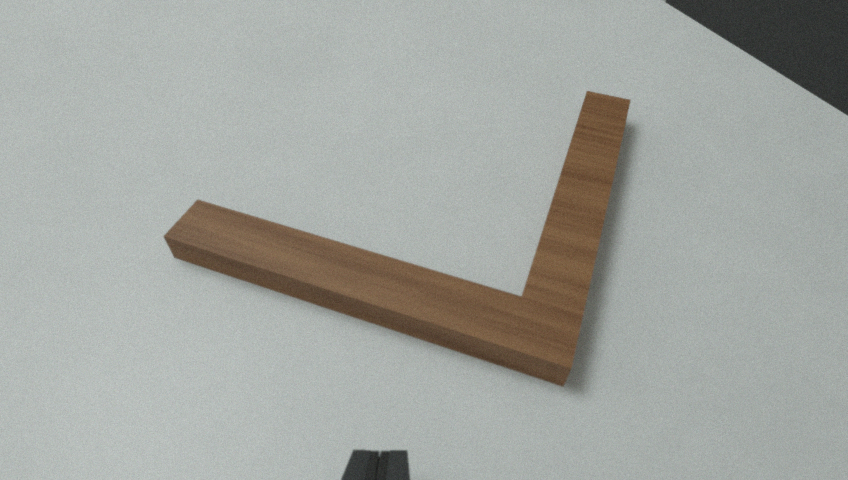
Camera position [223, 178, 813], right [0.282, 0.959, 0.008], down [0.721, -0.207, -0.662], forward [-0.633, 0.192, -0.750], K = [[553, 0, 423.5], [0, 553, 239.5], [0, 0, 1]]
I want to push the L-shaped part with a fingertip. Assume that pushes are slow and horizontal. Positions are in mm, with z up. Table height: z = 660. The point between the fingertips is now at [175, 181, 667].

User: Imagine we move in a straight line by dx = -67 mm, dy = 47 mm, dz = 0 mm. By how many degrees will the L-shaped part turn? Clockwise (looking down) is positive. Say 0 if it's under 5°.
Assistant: 0
